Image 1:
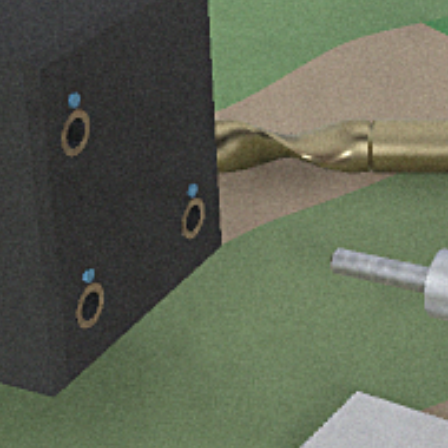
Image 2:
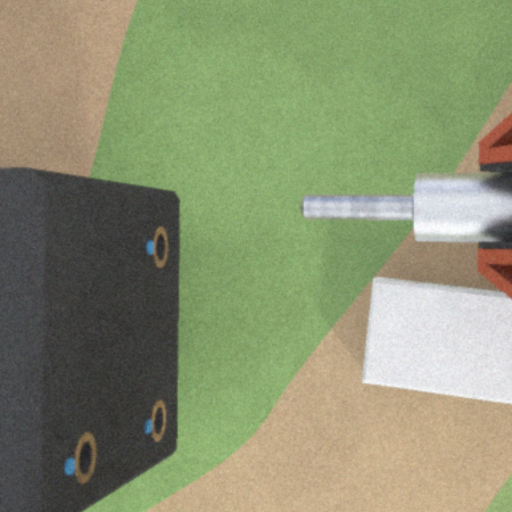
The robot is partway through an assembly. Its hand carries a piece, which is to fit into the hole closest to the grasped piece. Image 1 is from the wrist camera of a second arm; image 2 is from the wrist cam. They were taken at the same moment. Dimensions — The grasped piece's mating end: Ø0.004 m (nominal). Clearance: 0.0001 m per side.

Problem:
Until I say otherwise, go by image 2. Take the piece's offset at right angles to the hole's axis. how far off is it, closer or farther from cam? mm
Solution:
farther, 7 mm

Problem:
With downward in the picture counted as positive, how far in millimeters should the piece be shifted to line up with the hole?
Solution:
+7 mm

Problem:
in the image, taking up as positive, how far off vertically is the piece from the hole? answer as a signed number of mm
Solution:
+7 mm
